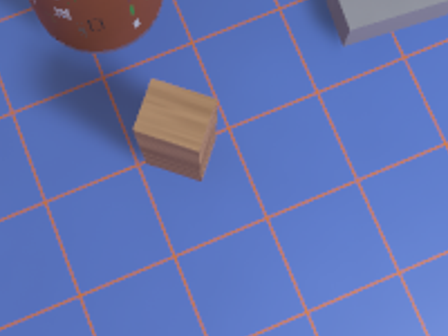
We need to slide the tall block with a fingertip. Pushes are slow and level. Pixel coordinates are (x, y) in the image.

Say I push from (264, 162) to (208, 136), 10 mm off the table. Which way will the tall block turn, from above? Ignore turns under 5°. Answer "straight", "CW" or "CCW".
CCW
